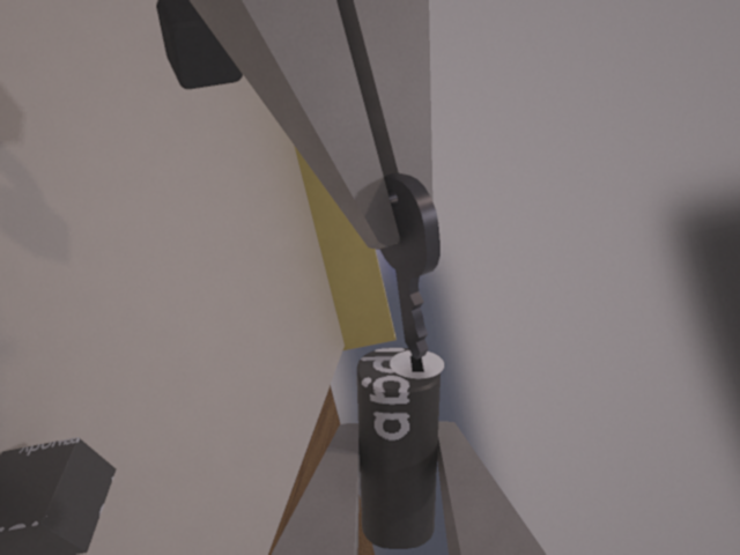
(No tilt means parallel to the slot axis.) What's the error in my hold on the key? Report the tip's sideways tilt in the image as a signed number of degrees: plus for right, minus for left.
7°

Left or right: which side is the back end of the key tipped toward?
Left

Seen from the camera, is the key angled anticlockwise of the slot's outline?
Yes

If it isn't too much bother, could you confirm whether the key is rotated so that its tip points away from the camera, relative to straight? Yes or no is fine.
Yes

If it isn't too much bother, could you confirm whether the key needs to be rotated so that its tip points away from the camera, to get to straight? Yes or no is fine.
No

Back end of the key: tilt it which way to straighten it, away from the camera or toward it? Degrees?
Away from the camera, 3°
